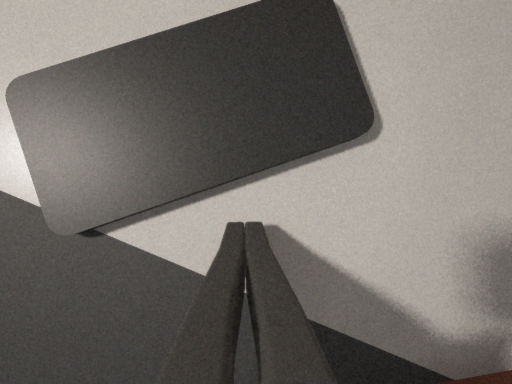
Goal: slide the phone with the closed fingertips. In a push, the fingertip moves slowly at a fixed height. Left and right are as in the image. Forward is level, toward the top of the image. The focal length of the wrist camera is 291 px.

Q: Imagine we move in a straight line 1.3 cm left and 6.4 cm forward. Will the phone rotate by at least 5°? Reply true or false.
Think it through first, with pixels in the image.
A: The push goes from (244, 243) to (216, 104).
In the image, it goes mostly up.
The center of mass is at (195, 109).
The push's line passes right of the center of mass.
Pushing up, right of the center of mass, turns it counterclockwise.
Answer: true

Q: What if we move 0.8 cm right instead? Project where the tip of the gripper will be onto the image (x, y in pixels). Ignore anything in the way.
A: (261, 243)
